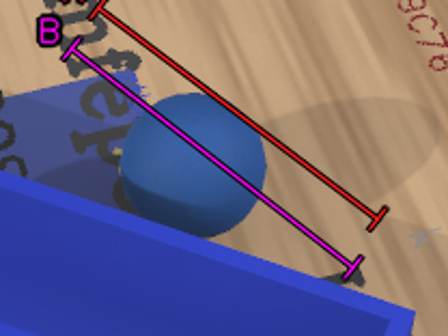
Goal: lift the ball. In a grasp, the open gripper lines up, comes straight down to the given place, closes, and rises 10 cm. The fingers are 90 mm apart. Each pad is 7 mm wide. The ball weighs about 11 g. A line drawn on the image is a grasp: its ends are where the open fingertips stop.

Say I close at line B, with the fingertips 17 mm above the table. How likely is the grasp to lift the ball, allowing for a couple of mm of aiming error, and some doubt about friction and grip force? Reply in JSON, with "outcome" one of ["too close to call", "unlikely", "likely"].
{"outcome": "likely"}
